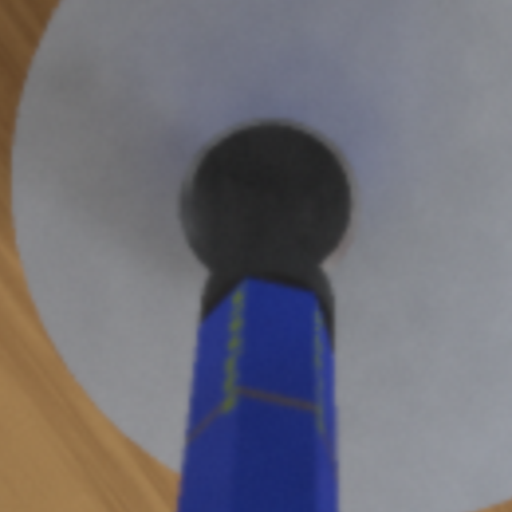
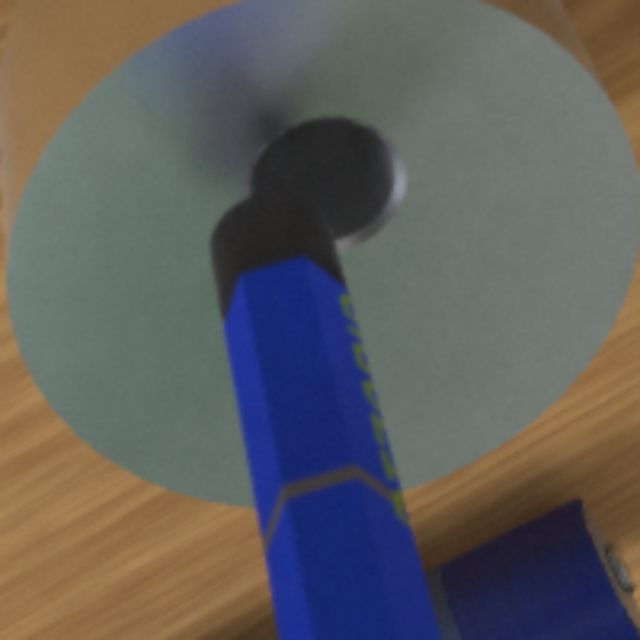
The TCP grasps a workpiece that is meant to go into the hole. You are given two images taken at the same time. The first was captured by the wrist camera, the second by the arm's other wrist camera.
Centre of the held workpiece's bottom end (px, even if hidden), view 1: (267, 302)
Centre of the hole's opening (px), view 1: (270, 206)
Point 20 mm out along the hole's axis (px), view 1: (267, 278)
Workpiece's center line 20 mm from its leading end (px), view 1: (264, 385)
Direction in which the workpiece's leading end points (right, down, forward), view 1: [0.02, -0.33, 0.94]
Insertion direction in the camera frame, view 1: [0.02, -0.33, 0.94]
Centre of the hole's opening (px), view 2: (324, 187)
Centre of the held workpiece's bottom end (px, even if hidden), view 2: (269, 236)
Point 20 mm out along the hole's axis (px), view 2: (362, 327)
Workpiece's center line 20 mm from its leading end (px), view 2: (303, 387)
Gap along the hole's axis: 7 mm
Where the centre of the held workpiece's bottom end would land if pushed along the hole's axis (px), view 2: (259, 189)
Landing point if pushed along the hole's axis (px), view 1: (268, 275)
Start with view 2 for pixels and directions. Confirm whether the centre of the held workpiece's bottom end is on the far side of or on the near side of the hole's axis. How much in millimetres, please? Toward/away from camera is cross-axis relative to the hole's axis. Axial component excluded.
2 mm to the near side
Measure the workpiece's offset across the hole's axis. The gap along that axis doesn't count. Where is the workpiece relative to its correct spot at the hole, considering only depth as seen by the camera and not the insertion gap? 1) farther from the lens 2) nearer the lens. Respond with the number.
2
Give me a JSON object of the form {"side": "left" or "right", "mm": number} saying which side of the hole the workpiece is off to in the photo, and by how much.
{"side": "left", "mm": 6}
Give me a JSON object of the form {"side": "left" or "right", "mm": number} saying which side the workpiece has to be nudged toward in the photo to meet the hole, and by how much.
{"side": "right", "mm": 6}
